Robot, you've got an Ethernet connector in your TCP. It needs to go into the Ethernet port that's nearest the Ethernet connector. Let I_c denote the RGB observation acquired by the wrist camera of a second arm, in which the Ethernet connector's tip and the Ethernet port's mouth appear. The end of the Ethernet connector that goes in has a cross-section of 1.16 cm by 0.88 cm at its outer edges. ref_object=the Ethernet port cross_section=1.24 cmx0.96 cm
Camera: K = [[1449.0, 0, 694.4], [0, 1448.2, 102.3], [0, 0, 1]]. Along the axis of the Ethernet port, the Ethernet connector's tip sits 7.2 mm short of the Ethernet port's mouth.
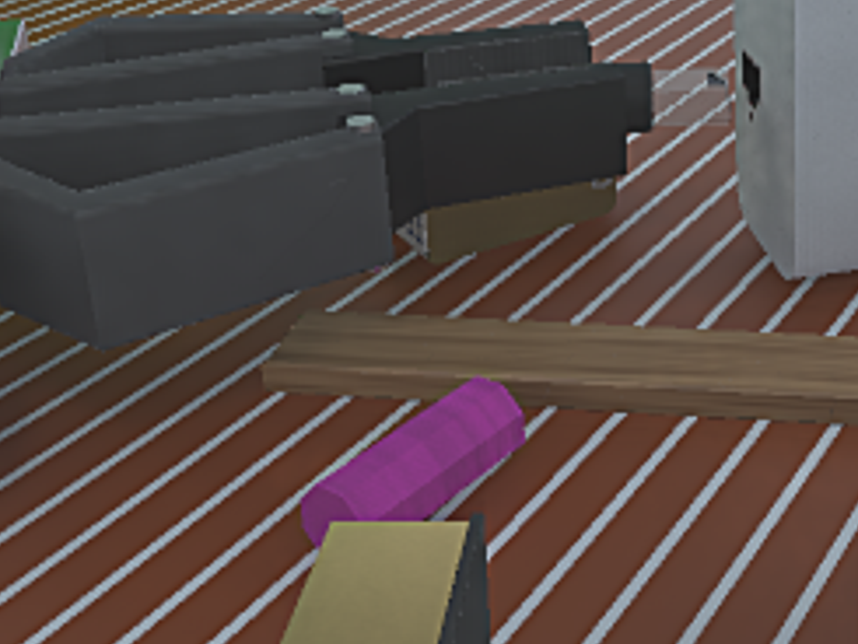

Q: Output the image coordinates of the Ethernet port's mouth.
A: (751,77)
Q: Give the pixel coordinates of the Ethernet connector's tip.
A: (728,93)
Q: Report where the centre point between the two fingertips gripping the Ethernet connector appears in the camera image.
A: (603,94)
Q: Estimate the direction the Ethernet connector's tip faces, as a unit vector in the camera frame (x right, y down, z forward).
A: [1.00, -0.04, 0.01]
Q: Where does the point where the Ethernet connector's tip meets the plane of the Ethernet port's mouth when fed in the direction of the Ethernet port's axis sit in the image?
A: (762,89)
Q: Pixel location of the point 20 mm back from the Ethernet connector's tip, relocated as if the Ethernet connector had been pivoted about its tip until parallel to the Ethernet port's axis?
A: (629,104)
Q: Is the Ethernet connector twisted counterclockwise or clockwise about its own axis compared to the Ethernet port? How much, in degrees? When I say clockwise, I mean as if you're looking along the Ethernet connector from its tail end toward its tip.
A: Can't tell exactly from this view: probably between 9° clockwise and 20° counterclockwise. I'd look again from closer, or from another side.
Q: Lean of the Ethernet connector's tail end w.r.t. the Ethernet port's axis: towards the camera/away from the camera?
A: away
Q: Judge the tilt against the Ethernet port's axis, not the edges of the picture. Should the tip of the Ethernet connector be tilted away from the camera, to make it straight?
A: Yes
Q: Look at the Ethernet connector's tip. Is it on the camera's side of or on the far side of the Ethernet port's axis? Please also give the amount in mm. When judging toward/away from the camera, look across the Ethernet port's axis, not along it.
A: Hard to tell from this view: somewhere between 12.0 mm to the camera's side and 0.0 mm. A closer look or another angle would help.
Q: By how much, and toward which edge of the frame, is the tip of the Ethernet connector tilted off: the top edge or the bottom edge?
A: 4° toward the bottom edge
